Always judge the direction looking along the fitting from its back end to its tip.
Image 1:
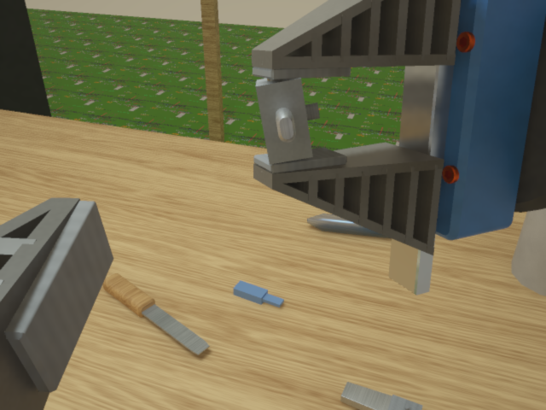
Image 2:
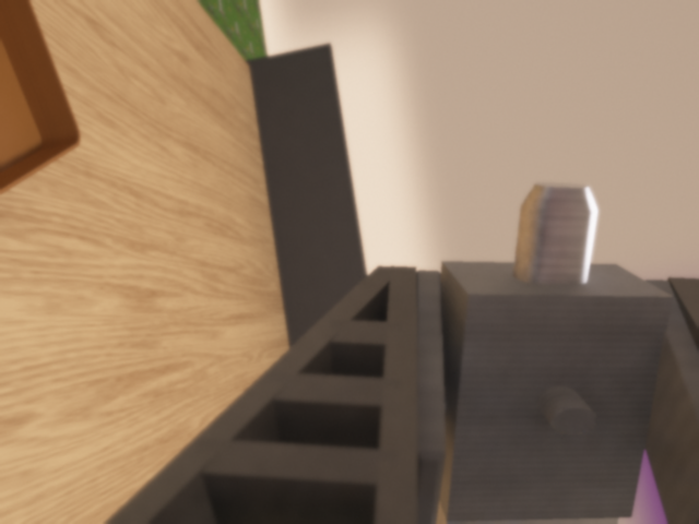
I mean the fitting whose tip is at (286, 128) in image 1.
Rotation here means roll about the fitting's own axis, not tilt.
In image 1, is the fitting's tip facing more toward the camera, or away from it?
Toward

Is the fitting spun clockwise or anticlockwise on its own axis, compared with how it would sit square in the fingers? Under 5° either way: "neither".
Clockwise

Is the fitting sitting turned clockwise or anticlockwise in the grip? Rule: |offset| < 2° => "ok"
Clockwise
